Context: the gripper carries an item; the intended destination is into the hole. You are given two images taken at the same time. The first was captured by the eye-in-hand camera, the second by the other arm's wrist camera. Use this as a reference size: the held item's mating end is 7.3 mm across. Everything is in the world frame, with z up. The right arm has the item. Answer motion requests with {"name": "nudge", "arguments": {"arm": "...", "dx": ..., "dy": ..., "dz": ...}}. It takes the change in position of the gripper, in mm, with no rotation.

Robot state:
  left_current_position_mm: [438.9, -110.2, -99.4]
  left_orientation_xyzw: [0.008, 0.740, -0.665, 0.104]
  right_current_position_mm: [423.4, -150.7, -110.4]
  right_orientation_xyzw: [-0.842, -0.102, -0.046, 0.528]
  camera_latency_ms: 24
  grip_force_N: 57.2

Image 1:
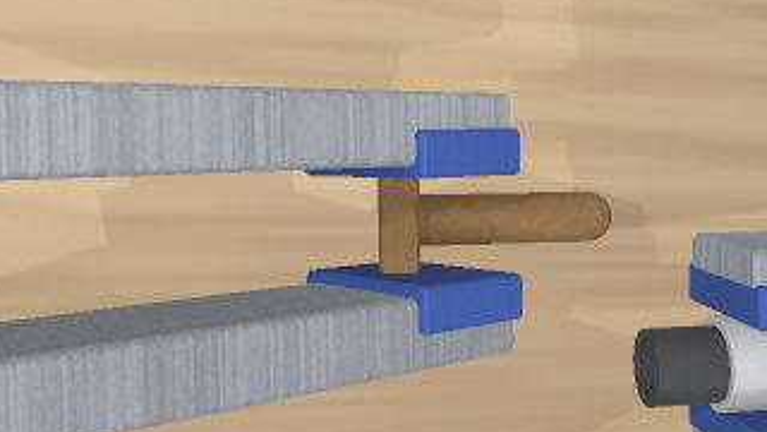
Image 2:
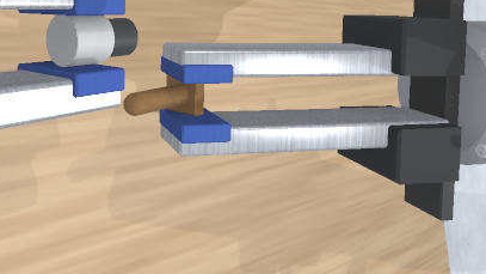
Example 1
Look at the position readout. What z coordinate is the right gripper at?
-110.4
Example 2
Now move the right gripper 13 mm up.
{"name": "nudge", "arguments": {"arm": "right", "dx": 0.0, "dy": 0.0, "dz": 13.0}}
